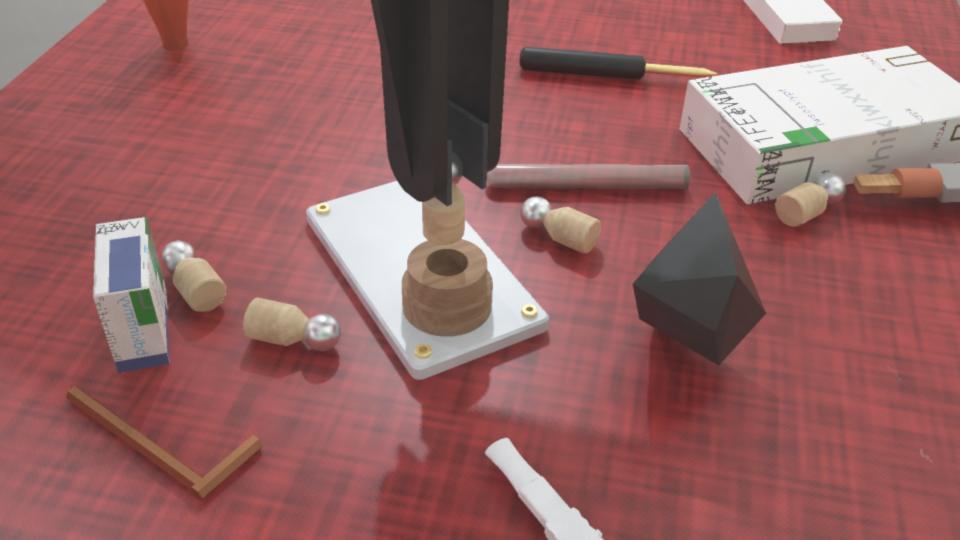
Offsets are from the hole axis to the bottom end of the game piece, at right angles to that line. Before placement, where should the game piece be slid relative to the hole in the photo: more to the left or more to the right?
It should be slid more to the right.
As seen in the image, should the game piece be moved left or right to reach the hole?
Right
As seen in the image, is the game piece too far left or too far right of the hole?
Too far left
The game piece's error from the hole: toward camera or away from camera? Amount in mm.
Away from camera, 3.8 mm.
